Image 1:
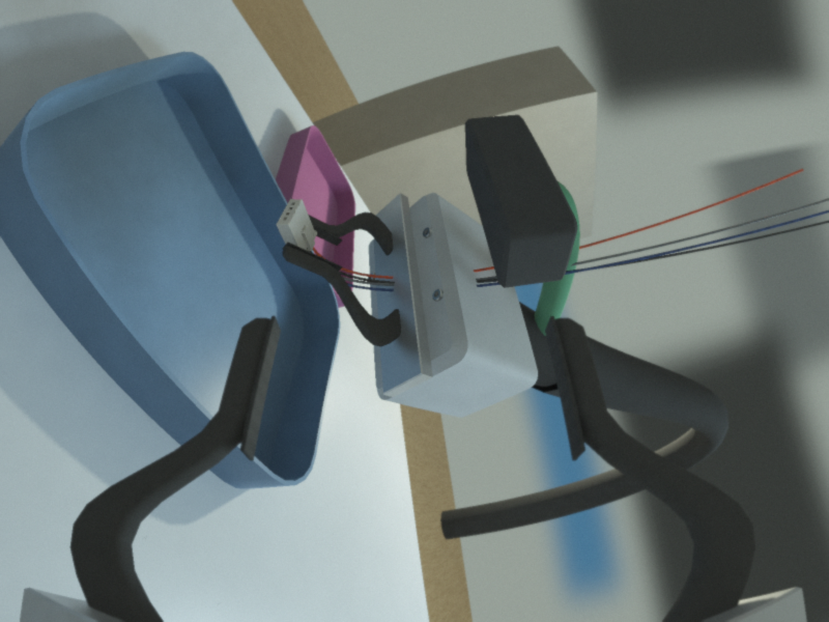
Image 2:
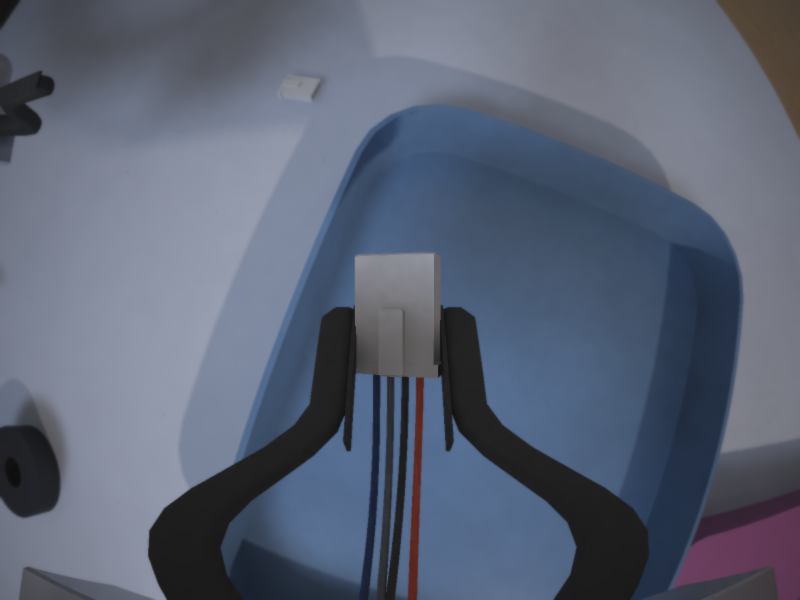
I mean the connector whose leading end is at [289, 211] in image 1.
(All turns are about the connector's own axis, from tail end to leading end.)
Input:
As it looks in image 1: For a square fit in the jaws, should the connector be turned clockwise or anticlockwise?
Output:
anticlockwise

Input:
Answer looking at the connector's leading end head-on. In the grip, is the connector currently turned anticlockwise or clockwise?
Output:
clockwise

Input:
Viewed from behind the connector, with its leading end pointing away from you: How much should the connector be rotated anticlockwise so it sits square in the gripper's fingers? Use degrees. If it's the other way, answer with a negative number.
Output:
-17

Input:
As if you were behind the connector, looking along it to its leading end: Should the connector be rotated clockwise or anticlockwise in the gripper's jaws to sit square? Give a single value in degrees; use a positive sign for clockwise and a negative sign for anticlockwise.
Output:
17
